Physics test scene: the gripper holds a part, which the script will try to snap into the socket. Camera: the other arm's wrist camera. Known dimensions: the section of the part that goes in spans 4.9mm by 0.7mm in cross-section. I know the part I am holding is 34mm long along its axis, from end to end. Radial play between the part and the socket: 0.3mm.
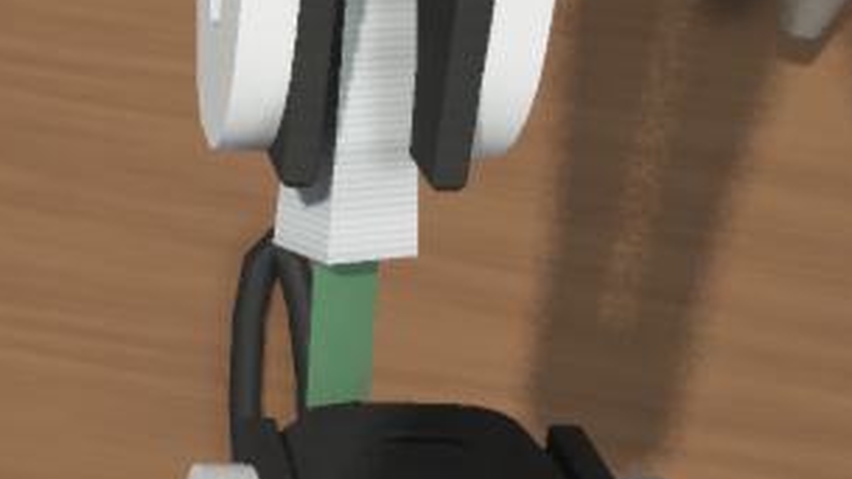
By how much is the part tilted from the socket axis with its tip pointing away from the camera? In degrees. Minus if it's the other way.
-6
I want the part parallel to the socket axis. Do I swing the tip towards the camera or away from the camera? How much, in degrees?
away, 6°
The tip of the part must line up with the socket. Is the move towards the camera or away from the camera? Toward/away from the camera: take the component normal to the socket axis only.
towards
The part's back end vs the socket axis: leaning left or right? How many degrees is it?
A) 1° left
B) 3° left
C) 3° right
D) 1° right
B
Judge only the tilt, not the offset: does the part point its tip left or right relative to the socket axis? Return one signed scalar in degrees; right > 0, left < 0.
3
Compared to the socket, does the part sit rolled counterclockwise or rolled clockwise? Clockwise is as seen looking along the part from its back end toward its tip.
counterclockwise
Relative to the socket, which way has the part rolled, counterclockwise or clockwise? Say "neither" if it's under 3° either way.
counterclockwise
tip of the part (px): (335, 401)
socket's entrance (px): (423, 437)
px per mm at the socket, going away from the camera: 6.6
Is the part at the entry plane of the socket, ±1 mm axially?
yes
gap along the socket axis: 0 mm
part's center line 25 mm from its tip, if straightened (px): (377, 28)
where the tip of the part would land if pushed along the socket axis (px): (335, 404)
